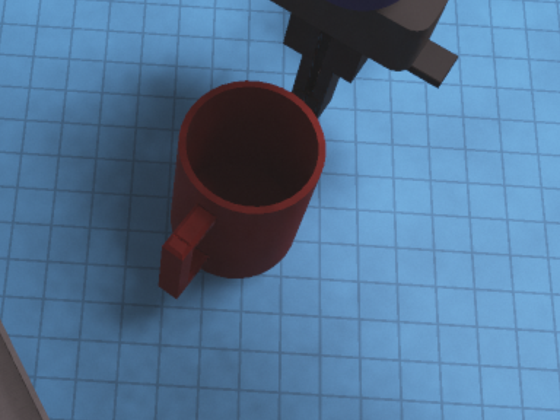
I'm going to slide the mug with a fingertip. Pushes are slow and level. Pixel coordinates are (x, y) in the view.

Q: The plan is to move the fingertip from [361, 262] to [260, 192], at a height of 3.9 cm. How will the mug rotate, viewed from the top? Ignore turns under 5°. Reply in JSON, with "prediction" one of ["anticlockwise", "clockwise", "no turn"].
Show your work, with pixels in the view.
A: In the view, it goes mostly left.
The center of mass is at [234, 198].
The push's line passes above the center of mass.
Pushing left, above the center of mass, turns it counterclockwise.
Answer: {"prediction": "anticlockwise"}
